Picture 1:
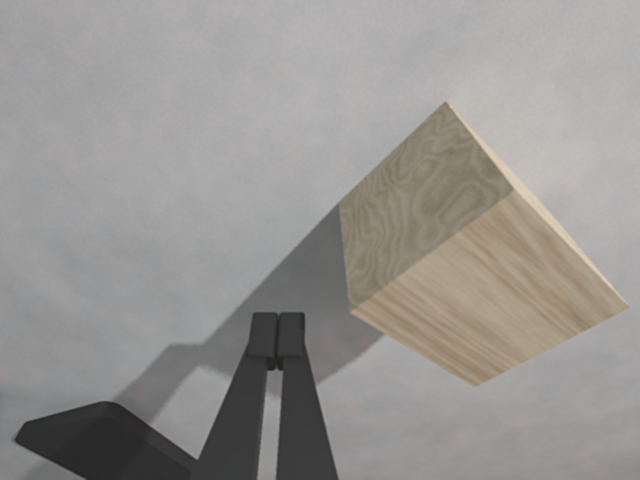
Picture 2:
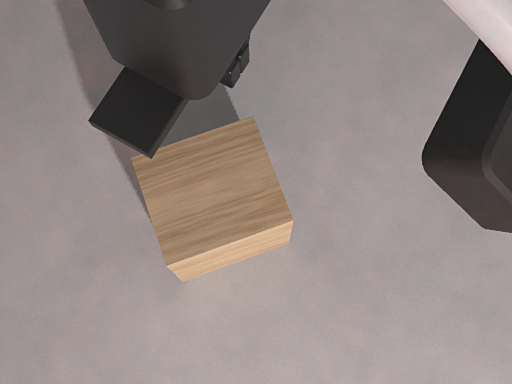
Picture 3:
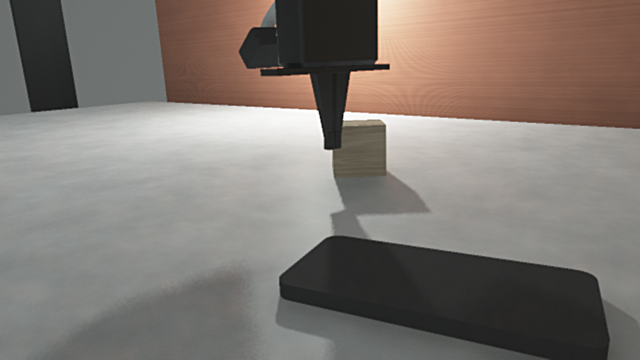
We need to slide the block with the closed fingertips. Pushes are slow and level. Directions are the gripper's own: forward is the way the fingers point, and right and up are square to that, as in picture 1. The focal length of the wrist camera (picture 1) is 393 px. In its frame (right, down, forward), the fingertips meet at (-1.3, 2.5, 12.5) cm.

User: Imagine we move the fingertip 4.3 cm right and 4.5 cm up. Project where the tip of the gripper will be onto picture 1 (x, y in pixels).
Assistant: (443, 200)

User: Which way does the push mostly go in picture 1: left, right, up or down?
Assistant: right

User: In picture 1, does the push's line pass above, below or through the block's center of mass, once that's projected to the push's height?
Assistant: Above it

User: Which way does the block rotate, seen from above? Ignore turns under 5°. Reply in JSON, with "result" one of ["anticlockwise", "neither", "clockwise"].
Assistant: {"result": "clockwise"}
